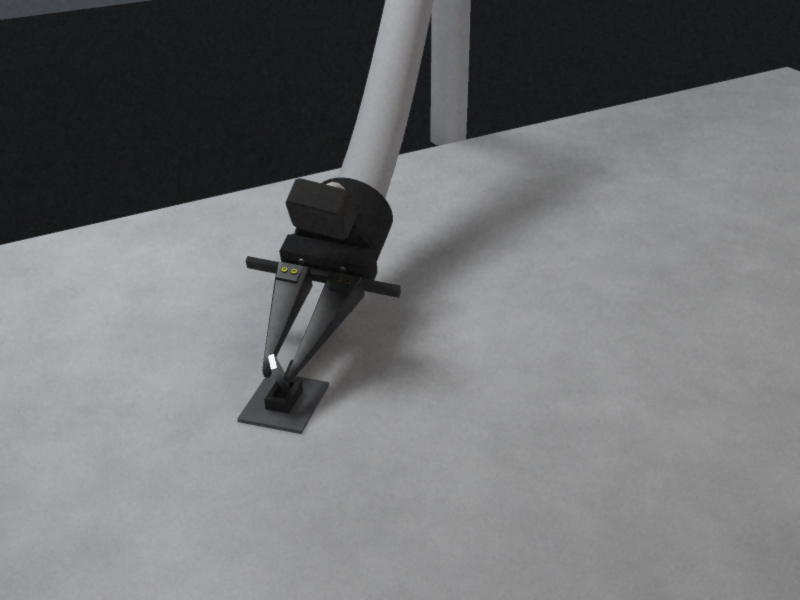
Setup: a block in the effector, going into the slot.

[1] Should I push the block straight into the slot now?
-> Not yet. Tilt the block's tail end 16° to the right and 13° further from the camera, pivoting on its leading end. Turn it 30° clockwise, as seen from its tail end. Then slide it straight in.

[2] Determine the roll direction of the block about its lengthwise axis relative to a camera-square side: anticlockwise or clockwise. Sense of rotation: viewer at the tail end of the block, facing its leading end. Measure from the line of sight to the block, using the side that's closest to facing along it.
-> Clockwise

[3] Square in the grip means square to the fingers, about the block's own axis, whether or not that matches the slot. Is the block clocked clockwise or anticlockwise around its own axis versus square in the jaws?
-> Anticlockwise
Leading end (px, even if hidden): (285, 384)
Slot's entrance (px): (283, 389)
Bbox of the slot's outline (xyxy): [271, 380, 295, 398]
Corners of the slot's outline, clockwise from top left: (281, 380), (295, 382), (285, 398), (271, 396)
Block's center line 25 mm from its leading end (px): (273, 364)
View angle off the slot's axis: 52°
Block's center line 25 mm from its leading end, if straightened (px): (283, 357)
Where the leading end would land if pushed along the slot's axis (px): (285, 387)
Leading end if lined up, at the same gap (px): (283, 386)
